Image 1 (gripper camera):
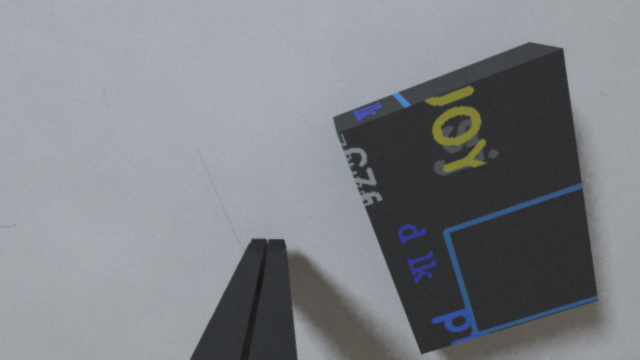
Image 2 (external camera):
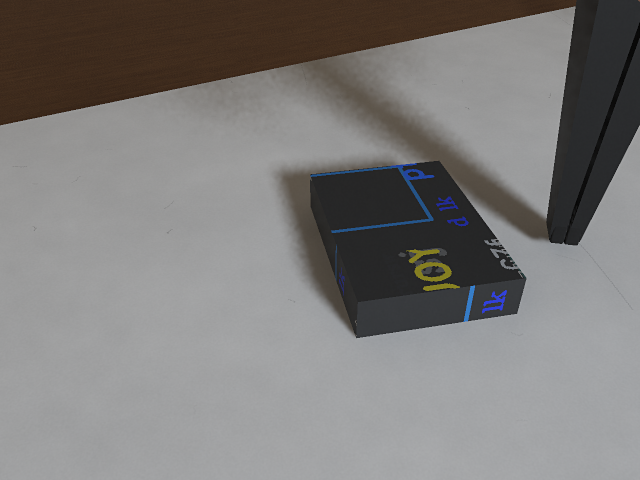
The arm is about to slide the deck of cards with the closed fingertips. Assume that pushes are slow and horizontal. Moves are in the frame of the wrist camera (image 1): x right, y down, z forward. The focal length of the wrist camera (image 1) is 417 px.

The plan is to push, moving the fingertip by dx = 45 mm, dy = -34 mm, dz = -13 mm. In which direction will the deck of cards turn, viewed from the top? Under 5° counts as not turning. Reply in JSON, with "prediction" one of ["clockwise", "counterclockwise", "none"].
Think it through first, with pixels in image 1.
The push goes from (268, 255) to (416, 147).
In image 1, it goes mostly right.
The center of mass is at (470, 212). Projected to the push's height, it's at (466, 206).
The push's line passes above the center of mass.
Pushing right, above the center of mass, turns it clockwise.
Answer: {"prediction": "clockwise"}

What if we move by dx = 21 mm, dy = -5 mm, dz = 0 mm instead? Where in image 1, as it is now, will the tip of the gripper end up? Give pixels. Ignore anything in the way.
(334, 240)

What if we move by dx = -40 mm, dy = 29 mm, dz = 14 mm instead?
(162, 330)

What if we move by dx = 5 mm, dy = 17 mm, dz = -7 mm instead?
(282, 314)
